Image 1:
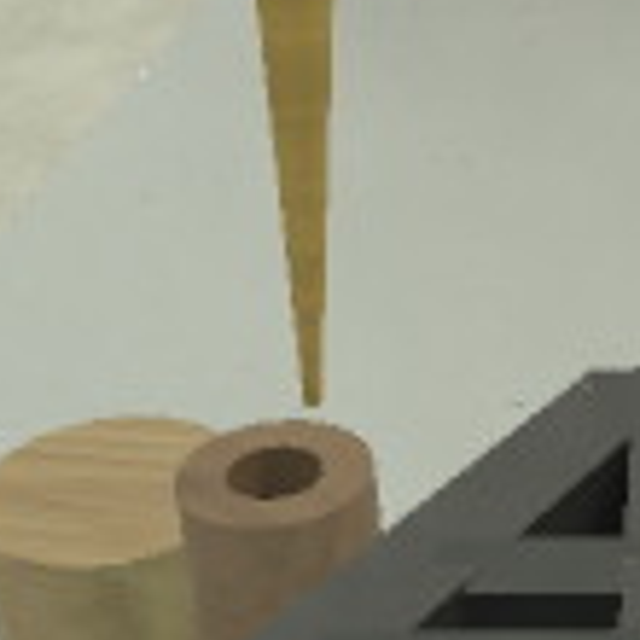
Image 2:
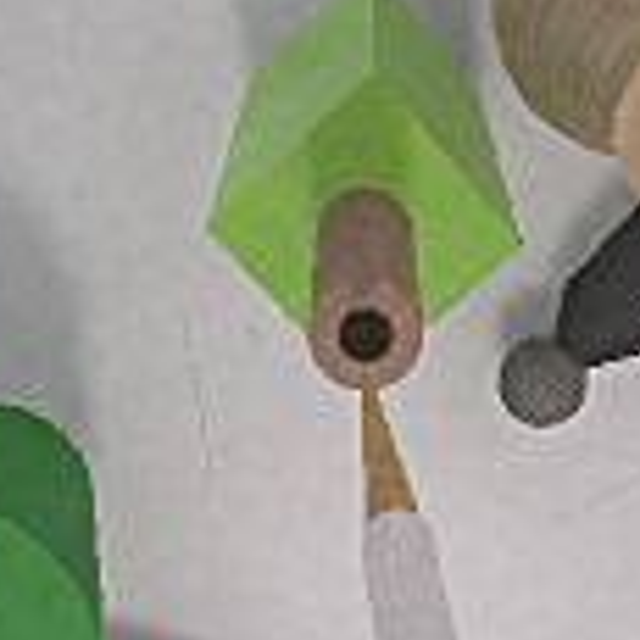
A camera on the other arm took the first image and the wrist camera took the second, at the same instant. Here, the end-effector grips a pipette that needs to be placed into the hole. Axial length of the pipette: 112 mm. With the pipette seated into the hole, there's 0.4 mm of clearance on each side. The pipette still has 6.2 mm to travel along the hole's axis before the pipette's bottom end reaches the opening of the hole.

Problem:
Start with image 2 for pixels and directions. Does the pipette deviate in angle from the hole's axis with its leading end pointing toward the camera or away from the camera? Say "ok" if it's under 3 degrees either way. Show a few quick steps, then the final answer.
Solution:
If it were straight, the pipette would be seen about 21° from end-on
It's seen about 25° from end-on
Its tail end leans 25 - 21 = 4° away from the camera, so its leading end points toward the camera
=> toward

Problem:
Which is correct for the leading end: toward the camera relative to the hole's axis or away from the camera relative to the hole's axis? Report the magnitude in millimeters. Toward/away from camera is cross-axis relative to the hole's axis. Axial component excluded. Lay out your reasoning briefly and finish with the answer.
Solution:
Image 2: leading end at [365, 377], hole at [365, 335]
Image 1: leading end at [312, 404], hole at [274, 472]
Let g be the gap along the axis, d the offset away from image 2's camera, and s the offset to the right in image 2
s ≈ 0.0 mm
In image 2 it looks 5.7 mm out along the axis: 0.33 g + 0.94 d = 5.7
In image 1 it looks 5.1 mm out along the axis: 0.85 g - 0.05 d + 0.52 s = 5.1
Solving: g = 6.2 mm, d = 3.9 mm
=> 3.9 mm away

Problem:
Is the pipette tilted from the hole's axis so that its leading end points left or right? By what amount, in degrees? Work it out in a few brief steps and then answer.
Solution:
Leading end at [365, 377]
50 mm back along its center line: [399, 557]
If it were straight, that would be at [366, 532]
The difference has a component of 33.1 px right
At about 8.68 px/mm, that's 33.1 / 8.68 = 3.8 mm
Its tail end leans asin(3.8 / 50) = 4° that way, so its leading end points left
=> 4 degrees left
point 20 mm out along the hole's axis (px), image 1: [246, 261]
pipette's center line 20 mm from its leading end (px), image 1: [302, 179]
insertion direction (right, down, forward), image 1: [0.05, 0.88, 0.48]
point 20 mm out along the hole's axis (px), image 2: [365, 386]
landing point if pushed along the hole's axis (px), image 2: [365, 361]
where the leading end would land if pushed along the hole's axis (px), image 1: [320, 468]

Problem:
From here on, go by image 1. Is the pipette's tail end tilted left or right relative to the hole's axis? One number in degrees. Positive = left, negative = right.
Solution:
-4

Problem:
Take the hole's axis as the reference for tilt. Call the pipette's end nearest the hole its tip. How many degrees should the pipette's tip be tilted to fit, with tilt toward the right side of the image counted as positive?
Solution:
4°
